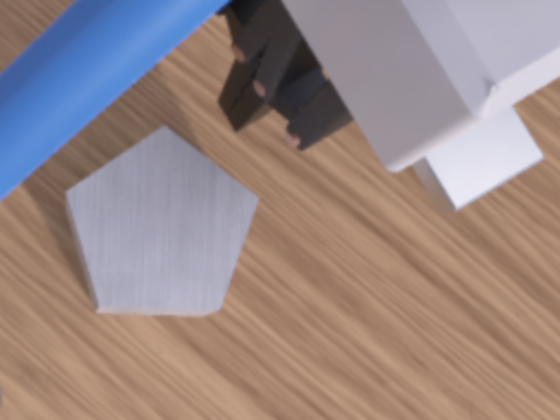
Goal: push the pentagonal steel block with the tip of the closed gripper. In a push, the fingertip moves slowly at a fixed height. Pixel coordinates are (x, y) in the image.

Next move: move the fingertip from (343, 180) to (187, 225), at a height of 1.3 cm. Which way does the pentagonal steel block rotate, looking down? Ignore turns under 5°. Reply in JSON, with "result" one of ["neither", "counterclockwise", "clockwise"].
{"result": "neither"}
